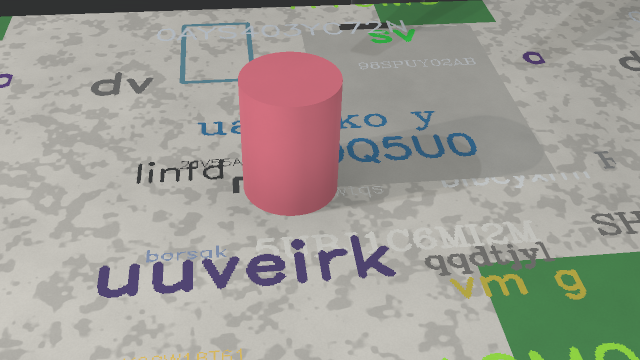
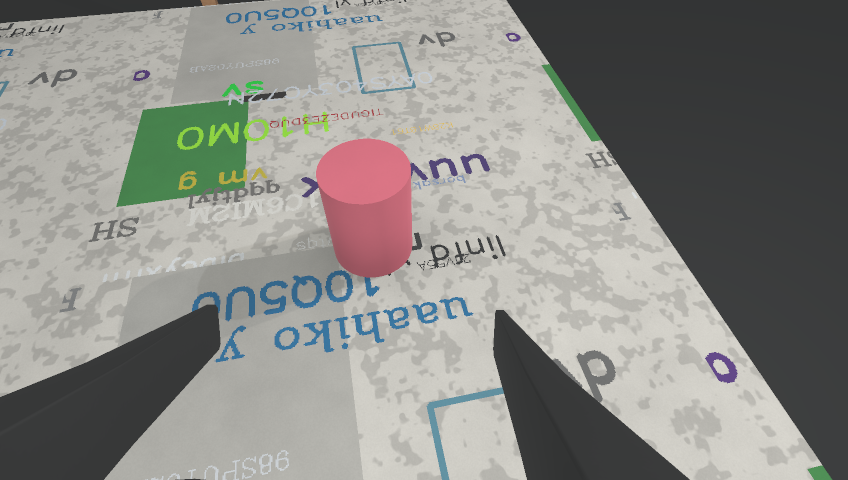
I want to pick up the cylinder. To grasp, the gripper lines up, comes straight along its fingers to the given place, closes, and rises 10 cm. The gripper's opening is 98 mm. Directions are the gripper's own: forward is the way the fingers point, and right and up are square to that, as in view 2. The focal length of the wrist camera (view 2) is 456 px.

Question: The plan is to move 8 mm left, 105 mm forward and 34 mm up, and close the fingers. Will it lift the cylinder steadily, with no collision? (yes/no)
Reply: yes

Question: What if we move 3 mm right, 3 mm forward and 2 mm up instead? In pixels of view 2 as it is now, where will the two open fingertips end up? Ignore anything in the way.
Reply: (230, 316) and (500, 322)

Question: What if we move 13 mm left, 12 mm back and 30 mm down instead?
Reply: (173, 421) and (457, 427)

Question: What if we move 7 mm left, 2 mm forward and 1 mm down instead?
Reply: (203, 326) and (474, 331)

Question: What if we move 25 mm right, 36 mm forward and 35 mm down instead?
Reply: (317, 369) and (535, 374)
